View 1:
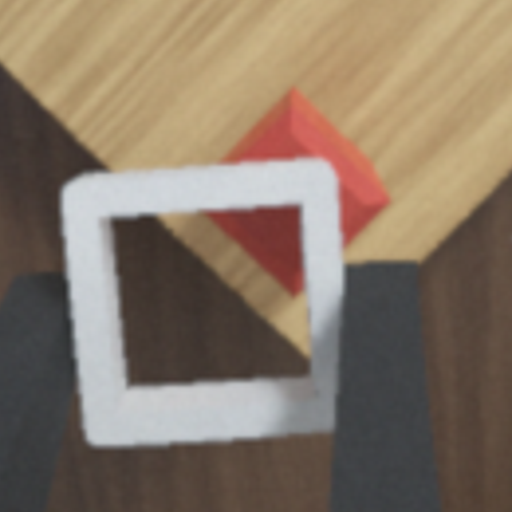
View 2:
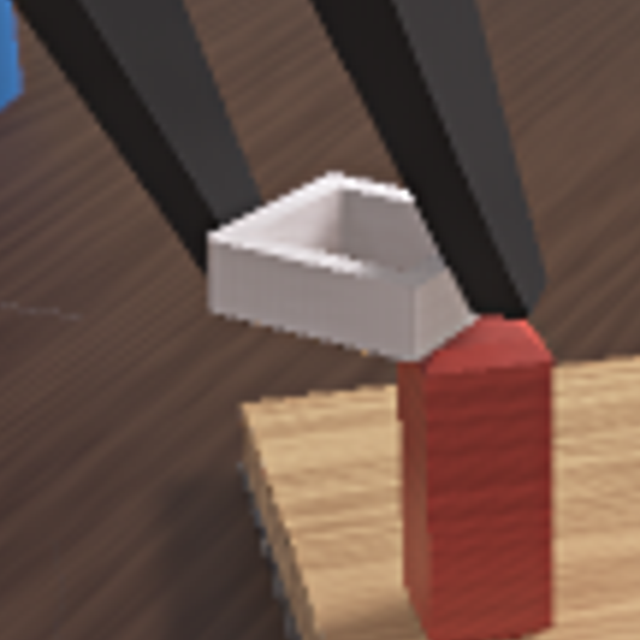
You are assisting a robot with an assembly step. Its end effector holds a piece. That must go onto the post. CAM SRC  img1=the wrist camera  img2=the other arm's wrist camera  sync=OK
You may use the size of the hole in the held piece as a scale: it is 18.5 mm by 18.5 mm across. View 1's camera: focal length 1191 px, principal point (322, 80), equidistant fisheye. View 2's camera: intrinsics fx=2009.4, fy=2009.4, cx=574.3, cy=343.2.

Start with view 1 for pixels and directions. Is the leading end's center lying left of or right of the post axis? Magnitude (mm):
8.0 mm left
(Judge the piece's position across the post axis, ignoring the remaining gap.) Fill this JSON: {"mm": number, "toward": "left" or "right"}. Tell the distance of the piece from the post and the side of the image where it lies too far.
{"mm": 8.0, "toward": "left"}
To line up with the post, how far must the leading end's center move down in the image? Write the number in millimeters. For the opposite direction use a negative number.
-7.9
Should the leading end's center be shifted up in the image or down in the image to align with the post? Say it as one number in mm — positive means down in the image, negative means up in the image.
-7.9
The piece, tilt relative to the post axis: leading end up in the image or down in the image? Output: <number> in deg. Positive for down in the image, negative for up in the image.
2.2
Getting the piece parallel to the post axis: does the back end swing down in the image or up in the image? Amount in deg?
2.2° down
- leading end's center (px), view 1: (211, 292)
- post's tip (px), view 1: (293, 206)
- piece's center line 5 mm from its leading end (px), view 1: (209, 302)
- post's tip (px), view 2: (473, 325)
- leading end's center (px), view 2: (369, 300)
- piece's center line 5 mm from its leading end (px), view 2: (370, 256)
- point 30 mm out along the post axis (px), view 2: (469, 56)
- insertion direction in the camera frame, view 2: [-0.01, 0.91, 0.41]
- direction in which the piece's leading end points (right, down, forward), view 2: [-0.06, 0.92, 0.39]
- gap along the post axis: 4.2 mm
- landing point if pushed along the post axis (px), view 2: (370, 335)
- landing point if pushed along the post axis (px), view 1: (214, 283)
